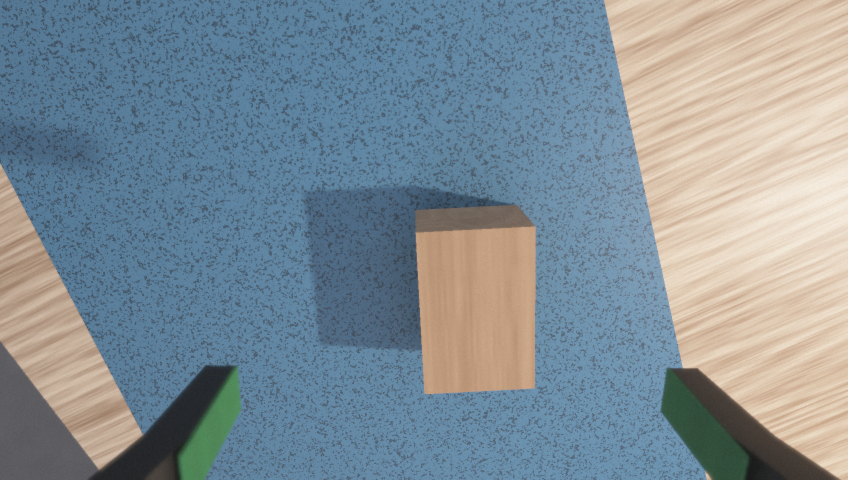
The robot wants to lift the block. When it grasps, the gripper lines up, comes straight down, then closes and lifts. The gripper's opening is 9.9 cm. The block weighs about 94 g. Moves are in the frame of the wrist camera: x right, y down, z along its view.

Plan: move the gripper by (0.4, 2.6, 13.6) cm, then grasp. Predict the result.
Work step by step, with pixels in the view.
Open fingertips: (343, 367) and (551, 368)
Their height above the table: 2.5 cm
Way in: clear.
The fingers overlap it by 1.7 cm from their tips.
Width at the pads: 4.9 cm
Once gripped, the pads press on it head-on.
Weight: about 94 g
Center of mass: (472, 295), 3.6 cm horizontally from the middle of where it's gripped
The pads can hold that.
Answer: It's held firmly, and lifts cleanly.
